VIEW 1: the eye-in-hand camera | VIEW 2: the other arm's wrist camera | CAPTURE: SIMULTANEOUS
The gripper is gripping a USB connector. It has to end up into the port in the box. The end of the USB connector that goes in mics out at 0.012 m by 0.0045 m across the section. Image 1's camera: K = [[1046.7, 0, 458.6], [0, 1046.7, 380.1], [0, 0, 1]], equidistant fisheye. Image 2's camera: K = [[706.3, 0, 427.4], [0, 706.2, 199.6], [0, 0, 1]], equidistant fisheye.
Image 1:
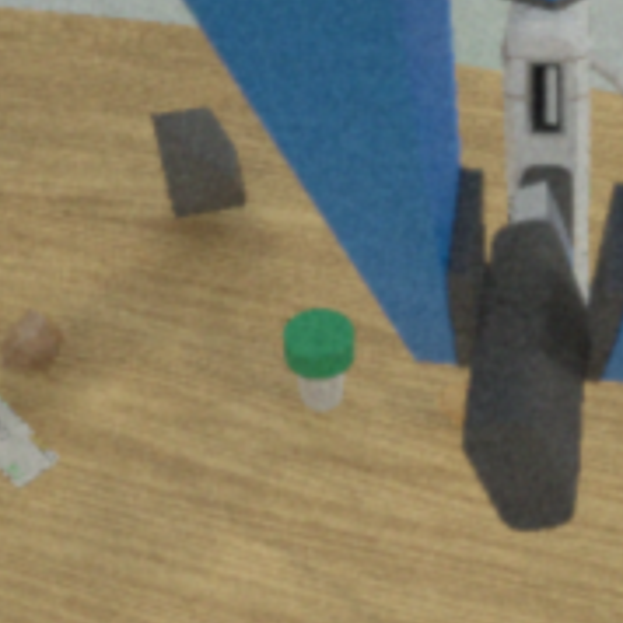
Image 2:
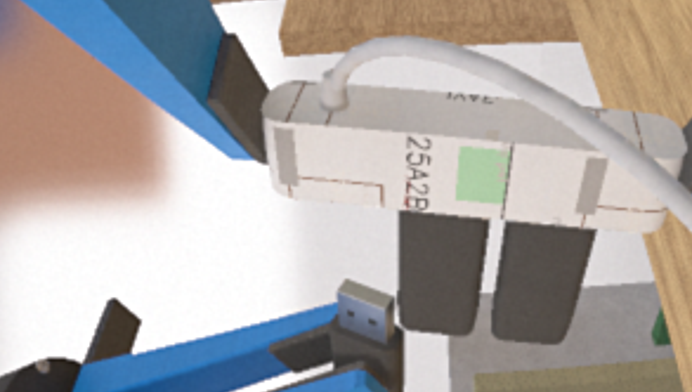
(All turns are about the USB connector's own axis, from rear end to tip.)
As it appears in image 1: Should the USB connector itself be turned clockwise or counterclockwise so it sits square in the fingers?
Clockwise
